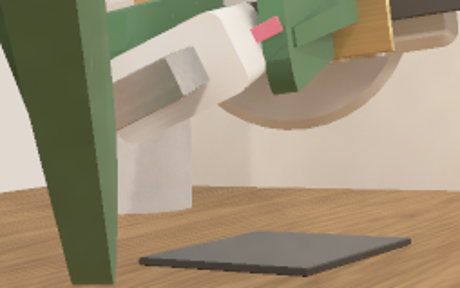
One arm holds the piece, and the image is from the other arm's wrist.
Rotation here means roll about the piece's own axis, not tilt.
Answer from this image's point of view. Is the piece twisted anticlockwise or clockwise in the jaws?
anticlockwise

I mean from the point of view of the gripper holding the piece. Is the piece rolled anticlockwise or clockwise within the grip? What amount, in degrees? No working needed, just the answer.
18 degrees clockwise

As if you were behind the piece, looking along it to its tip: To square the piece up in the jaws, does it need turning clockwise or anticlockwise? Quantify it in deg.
18 degrees anticlockwise

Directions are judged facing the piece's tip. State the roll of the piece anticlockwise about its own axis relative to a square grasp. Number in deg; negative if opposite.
18
